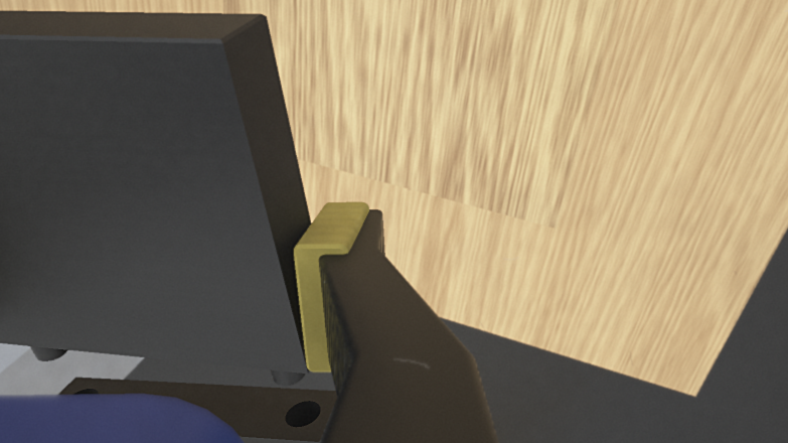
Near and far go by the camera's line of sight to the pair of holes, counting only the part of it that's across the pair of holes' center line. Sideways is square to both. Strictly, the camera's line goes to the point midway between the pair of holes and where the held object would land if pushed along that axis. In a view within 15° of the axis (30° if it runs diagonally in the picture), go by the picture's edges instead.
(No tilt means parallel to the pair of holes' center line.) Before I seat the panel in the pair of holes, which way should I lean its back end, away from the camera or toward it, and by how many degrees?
Away from the camera, by 5 degrees.

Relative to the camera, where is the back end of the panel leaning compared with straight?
Toward the camera

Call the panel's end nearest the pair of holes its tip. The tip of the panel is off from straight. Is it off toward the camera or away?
away

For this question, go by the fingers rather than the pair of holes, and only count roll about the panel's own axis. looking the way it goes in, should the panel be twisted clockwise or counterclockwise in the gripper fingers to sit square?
counterclockwise
